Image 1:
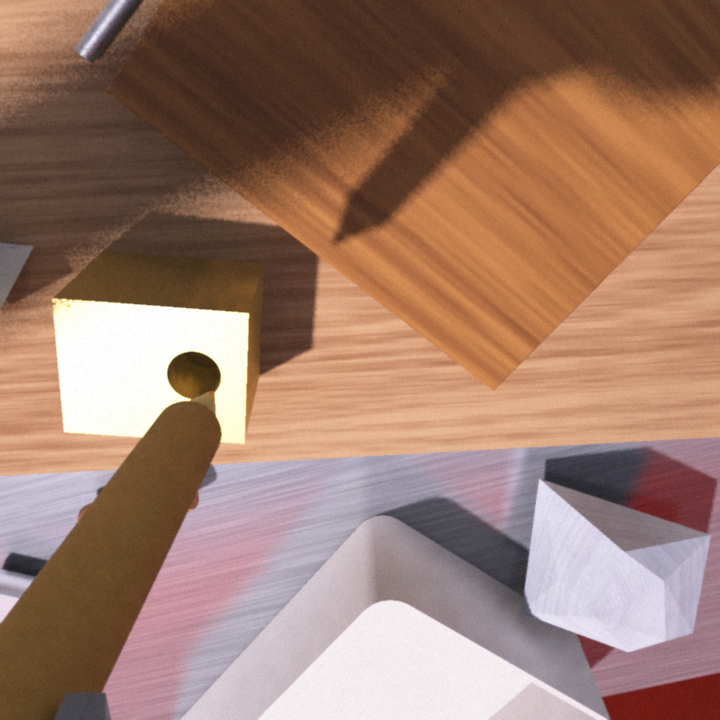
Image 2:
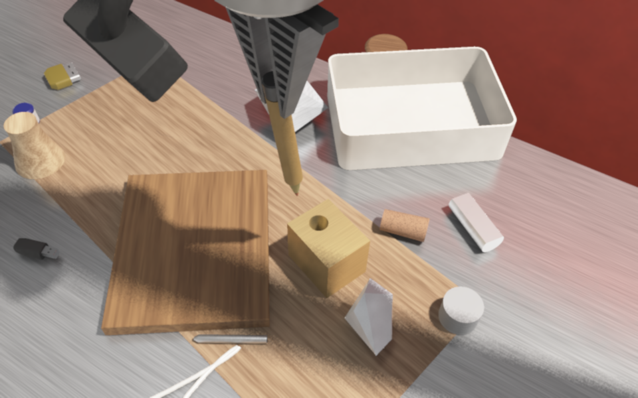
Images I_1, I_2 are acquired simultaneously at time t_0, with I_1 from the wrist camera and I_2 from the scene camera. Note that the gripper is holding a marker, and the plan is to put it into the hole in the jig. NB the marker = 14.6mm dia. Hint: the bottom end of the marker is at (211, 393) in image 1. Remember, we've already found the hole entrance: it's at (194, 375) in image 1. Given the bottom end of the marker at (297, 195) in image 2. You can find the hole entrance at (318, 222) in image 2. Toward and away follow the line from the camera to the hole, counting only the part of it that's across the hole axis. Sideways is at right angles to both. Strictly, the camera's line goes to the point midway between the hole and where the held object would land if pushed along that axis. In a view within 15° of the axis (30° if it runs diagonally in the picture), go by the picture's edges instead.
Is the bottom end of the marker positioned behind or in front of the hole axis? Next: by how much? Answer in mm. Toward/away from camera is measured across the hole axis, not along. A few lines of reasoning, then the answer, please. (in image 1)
Image 1: leading end at (211, 393), hole at (194, 375)
Image 2: leading end at (297, 195), hole at (318, 222)
Let g be the gap along the axis, d the offset away from image 1's camera, and s the offset to the right in image 1
s ≈ 6.3 mm
In image 1 it looks 2.5 mm out along the axis: 0.47 g + 0.88 d - 0.03 s = 2.5
In image 2 it looks -17.9 mm across the axis (right is positive): 0.93 d - 0.36 s = -17.9
Solving: g = 37.2 mm, d = -16.8 mm
Final answer: In front, 16.8 mm

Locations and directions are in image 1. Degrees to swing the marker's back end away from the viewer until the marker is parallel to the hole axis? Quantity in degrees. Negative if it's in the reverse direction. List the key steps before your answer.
If it were straight, the marker would be seen about 29° from end-on
It's seen about 22° from end-on
Its back end leans 29 - 22 = 7° toward the viewer, so its leading end points away from the viewer
Final answer: 7

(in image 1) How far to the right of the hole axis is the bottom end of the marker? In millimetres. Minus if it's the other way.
6.3

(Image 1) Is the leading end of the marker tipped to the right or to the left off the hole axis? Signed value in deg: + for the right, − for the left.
5
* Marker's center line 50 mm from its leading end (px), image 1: (159, 479)
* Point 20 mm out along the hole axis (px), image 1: (181, 407)
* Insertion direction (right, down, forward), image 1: [-0.03, -0.42, 0.91]
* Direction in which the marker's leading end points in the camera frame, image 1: [0.00, -0.28, 0.96]
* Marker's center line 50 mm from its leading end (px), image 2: (289, 159)
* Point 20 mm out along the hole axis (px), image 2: (319, 208)
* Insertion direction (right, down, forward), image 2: [-0.01, 0.62, 0.78]
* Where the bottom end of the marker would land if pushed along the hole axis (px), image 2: (297, 222)
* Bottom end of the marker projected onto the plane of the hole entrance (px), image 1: (231, 336)
